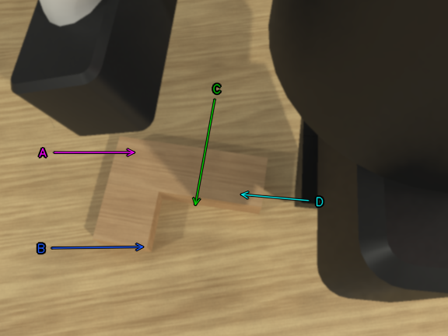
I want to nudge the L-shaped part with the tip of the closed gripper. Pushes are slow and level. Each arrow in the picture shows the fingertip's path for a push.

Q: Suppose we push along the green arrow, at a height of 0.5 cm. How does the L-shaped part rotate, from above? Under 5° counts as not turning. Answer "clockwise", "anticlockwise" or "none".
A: clockwise
